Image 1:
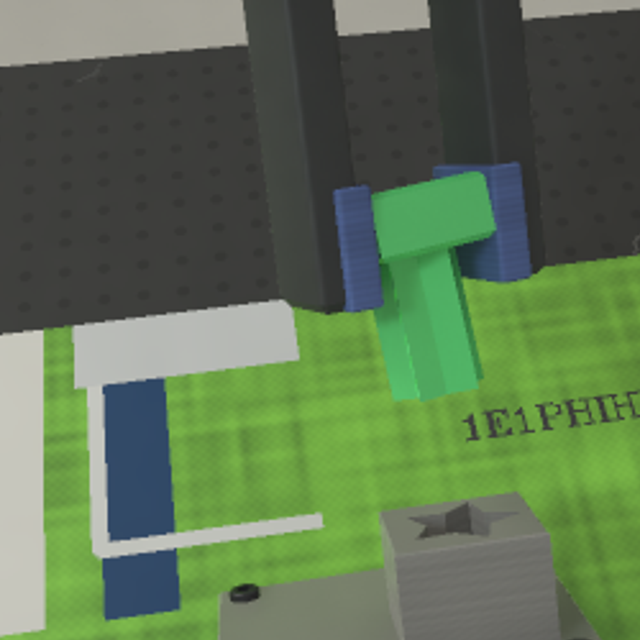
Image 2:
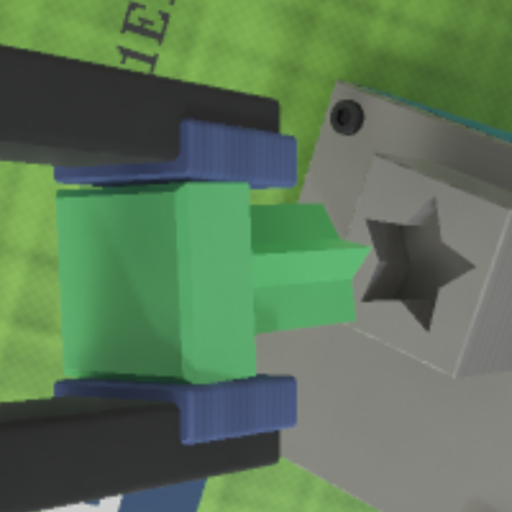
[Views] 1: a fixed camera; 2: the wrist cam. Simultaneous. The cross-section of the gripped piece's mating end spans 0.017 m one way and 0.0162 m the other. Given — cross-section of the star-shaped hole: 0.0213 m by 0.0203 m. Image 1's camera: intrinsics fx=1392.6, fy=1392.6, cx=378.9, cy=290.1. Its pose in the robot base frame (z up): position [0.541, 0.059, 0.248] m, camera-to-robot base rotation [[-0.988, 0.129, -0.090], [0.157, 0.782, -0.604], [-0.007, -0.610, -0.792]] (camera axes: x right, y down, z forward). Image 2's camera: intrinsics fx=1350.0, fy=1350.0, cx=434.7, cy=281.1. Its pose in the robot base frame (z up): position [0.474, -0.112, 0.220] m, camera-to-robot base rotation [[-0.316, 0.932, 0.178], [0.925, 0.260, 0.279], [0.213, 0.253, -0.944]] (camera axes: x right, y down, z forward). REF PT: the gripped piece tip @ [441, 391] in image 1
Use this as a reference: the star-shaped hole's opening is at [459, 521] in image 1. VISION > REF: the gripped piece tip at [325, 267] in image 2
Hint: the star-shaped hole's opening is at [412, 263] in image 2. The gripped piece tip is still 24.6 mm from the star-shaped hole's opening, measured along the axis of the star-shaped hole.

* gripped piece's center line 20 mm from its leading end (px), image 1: [417, 282]
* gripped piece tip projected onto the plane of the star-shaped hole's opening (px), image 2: [415, 269]
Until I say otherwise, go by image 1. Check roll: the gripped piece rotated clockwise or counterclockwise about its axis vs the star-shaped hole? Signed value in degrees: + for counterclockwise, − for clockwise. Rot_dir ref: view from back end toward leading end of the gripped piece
+21
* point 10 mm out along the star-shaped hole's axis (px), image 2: [378, 262]
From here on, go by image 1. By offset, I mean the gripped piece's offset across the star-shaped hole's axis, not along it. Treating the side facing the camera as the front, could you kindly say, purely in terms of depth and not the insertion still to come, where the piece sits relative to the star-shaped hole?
In front of it
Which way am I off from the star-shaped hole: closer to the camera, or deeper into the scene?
Closer to the camera.
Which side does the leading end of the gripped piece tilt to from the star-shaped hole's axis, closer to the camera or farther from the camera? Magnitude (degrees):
4° closer
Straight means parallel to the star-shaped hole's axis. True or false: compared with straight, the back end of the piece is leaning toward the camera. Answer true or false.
false
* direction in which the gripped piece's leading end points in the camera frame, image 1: [0.22, 0.97, 0.07]
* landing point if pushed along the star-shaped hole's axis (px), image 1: [456, 523]
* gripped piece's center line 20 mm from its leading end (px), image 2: [221, 276]
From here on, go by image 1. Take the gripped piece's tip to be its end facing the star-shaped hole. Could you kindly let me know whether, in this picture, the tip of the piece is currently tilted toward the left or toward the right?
The tip is tilted toward the right.
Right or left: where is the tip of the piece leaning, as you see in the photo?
right
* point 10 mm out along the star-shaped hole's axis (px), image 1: [454, 468]
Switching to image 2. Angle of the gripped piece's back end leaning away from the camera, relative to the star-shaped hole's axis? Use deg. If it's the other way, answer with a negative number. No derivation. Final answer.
+7
